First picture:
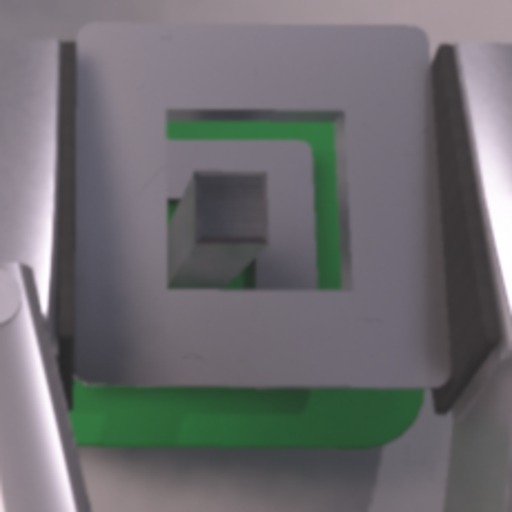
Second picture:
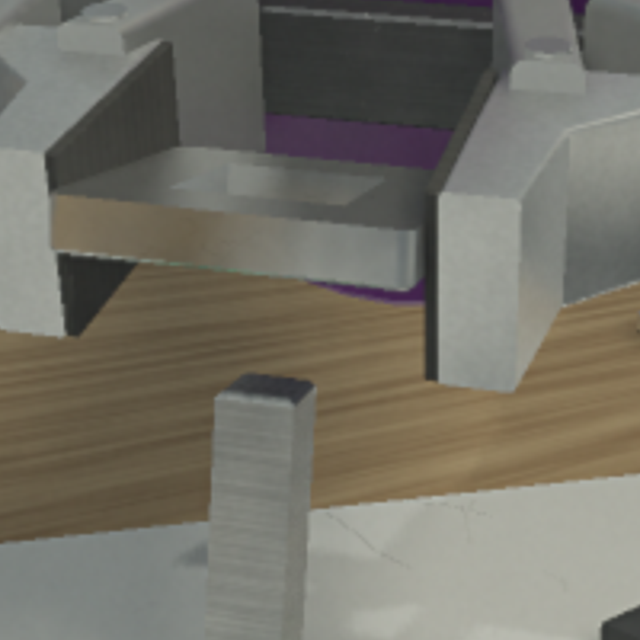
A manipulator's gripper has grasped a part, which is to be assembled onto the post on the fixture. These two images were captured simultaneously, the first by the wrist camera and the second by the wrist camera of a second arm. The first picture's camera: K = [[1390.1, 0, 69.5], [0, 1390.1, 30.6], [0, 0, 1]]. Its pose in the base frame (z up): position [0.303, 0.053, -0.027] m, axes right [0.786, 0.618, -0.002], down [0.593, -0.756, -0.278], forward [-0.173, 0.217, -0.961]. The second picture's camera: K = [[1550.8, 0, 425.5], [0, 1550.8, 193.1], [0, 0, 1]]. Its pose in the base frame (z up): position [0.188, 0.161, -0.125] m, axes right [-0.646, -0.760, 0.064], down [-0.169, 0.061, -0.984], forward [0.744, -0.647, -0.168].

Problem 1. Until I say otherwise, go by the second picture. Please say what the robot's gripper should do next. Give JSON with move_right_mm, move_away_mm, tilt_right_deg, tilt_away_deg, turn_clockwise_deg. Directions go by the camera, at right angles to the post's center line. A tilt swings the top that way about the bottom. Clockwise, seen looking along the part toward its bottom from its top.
{"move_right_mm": -0.5, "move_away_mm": -2.2, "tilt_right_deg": 0, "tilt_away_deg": 0, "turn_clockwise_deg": 0}
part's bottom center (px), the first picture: (250, 207)
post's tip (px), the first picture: (231, 206)
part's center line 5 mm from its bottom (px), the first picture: (257, 198)
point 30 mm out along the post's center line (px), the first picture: (272, 148)
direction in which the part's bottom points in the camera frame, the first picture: [0.00, 0.28, 0.96]
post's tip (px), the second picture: (267, 385)
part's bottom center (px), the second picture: (279, 236)
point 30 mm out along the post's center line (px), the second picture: (282, 63)
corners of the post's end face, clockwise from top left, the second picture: (223, 390), (245, 372), (308, 380), (289, 398)
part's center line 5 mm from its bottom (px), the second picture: (282, 183)
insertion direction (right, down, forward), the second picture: [-0.06, 0.98, 0.17]
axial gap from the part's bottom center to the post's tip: 14 mm
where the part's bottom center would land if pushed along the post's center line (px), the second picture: (272, 378)
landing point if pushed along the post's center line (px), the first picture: (233, 228)
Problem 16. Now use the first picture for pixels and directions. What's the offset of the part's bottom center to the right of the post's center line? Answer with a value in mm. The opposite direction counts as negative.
0
